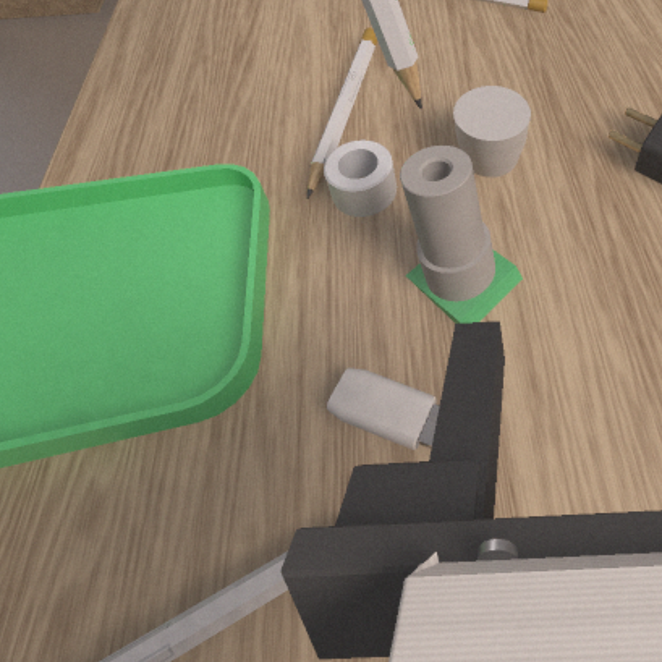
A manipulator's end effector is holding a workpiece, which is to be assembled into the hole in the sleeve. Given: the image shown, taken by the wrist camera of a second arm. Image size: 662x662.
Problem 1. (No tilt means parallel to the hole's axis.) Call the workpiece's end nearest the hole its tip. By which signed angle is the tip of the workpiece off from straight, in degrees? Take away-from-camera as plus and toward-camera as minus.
-2°

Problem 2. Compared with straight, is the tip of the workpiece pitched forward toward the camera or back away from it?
The tip is pitched forward toward the camera.

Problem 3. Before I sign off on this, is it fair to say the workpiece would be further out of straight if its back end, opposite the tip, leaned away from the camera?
Yes

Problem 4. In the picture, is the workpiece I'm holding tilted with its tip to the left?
No
